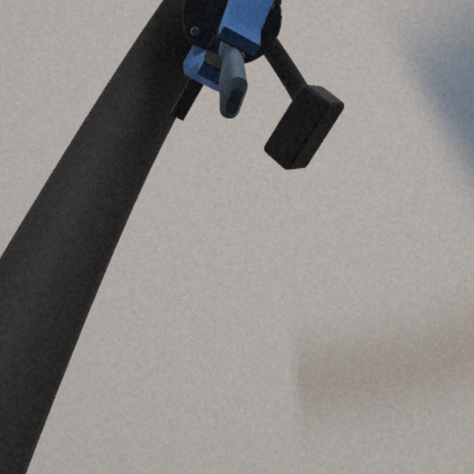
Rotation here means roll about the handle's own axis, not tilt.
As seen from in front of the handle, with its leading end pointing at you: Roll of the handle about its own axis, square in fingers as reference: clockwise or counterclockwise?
counterclockwise
